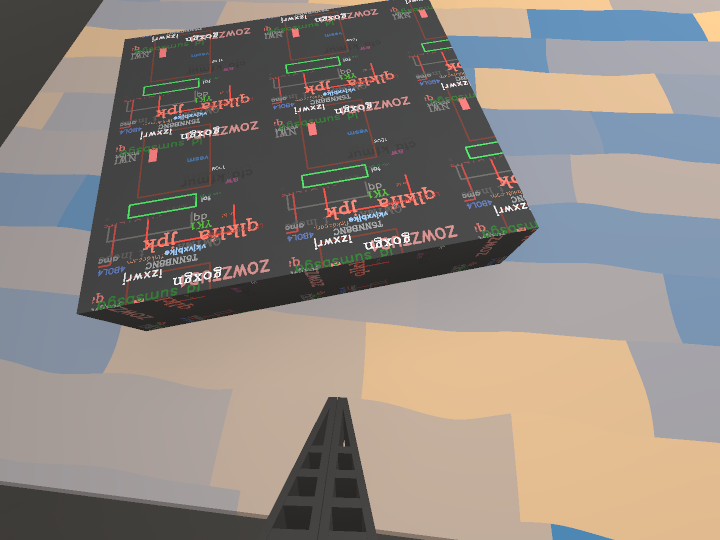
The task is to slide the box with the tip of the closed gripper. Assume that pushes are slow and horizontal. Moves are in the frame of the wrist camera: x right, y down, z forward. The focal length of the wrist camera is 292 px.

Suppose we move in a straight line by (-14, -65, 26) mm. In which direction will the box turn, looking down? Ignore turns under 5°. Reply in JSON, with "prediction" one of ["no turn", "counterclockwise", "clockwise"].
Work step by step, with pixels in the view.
The push goes from (338, 412) to (310, 226).
In the view, it goes mostly up.
The center of mass is at (301, 144). Projected to the push's height, it's at (296, 125).
The push's line passes through the center of mass.
Pushing up, through the center of mass, slides it with almost no turn.
Answer: {"prediction": "no turn"}
